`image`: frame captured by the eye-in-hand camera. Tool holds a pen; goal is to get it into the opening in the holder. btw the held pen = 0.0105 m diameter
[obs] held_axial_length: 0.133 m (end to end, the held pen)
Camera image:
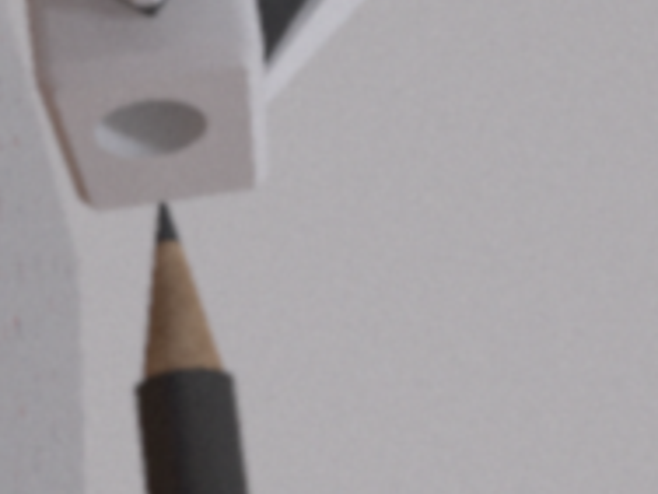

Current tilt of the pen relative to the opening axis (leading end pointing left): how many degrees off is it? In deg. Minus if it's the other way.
-1
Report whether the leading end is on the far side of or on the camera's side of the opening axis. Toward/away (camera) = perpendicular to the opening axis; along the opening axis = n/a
camera's side
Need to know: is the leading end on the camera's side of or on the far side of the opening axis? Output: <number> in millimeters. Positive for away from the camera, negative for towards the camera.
-4.6
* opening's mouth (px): (151,129)
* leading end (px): (162,204)
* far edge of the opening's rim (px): (155,156)
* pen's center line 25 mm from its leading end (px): (189,428)
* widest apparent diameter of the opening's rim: 113 px
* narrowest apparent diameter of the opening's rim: 57 px
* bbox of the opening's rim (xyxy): [95, 99, 207, 157]
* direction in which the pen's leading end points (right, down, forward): [-0.13, -0.96, 0.23]
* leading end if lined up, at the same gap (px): (164,222)
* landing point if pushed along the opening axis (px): (149,108)
